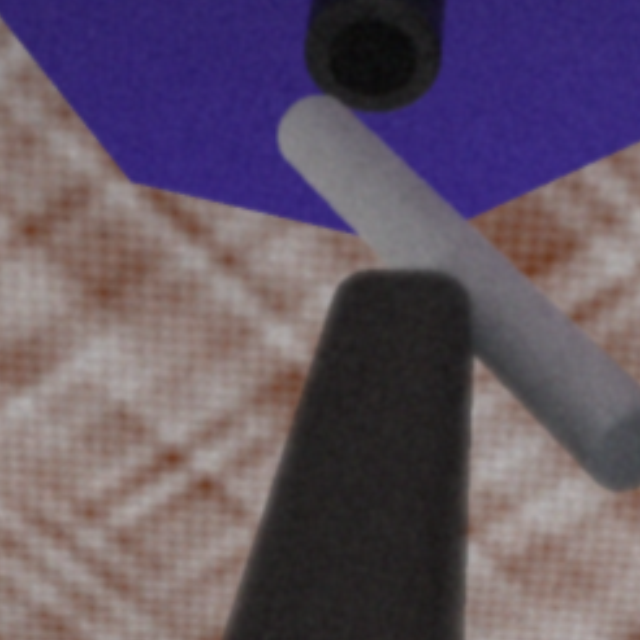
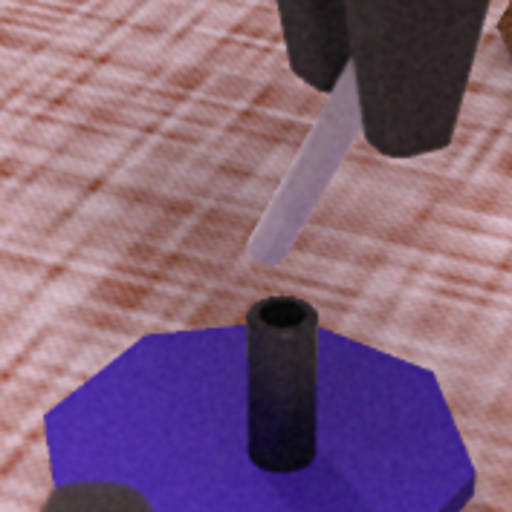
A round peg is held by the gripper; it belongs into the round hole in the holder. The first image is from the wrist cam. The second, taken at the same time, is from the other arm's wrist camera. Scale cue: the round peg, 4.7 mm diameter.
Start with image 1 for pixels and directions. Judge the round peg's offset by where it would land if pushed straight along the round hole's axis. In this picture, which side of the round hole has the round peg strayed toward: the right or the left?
It has strayed toward the left.

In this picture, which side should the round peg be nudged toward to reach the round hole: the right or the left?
It should be nudged toward the right.

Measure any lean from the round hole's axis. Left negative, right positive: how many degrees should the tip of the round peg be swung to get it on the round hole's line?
24°

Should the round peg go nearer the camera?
Yes

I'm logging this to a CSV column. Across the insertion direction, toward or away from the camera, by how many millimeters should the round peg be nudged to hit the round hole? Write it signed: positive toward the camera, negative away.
1.1

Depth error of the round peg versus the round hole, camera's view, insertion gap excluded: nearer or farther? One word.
farther

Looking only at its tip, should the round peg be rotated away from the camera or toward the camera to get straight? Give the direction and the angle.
Toward the camera, 14°

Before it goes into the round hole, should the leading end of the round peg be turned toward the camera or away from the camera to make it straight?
toward
